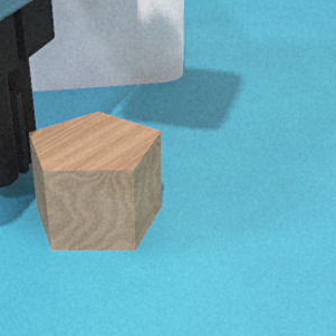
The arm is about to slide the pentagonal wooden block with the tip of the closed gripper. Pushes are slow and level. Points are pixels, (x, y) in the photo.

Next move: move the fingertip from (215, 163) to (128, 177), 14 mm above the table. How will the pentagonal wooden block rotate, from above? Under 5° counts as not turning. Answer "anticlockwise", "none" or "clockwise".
none

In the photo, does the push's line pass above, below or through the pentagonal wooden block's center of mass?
Through it

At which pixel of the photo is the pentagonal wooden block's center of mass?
(95, 181)

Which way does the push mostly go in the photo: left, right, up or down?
left
